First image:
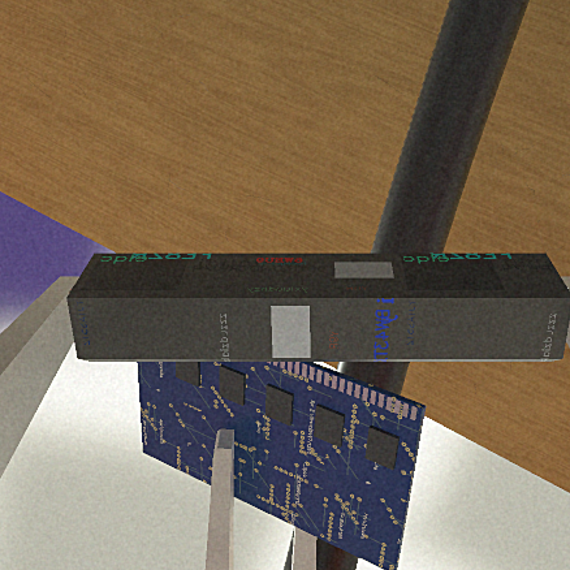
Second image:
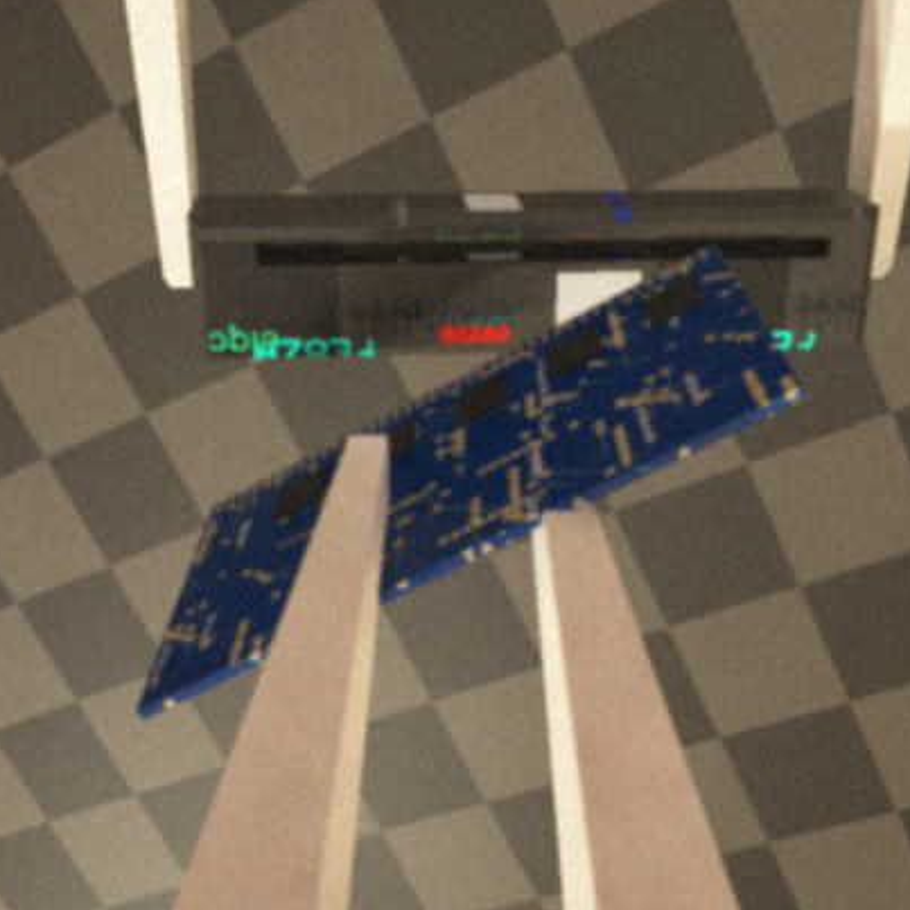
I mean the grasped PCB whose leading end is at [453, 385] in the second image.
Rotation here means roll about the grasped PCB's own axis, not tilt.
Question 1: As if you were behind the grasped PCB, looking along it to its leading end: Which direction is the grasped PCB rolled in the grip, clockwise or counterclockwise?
Counterclockwise
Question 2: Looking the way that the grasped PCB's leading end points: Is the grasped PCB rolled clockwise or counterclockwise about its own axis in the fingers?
Counterclockwise
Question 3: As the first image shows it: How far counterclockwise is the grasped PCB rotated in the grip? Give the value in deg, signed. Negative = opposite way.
-30
